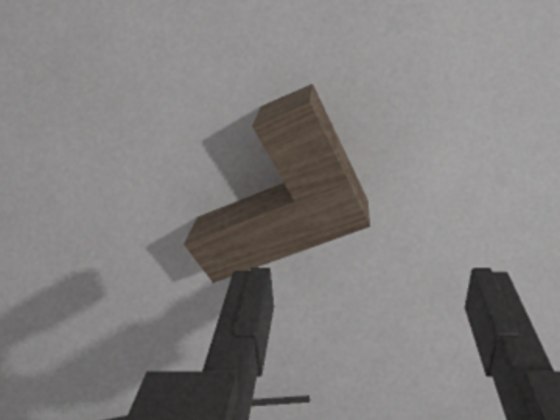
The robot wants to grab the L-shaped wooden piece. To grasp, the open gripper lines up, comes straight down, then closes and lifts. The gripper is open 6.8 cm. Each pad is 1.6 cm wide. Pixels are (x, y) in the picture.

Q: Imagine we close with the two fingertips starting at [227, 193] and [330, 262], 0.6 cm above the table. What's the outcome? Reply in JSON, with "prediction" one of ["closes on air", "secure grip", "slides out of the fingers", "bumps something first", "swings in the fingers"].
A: {"prediction": "secure grip"}
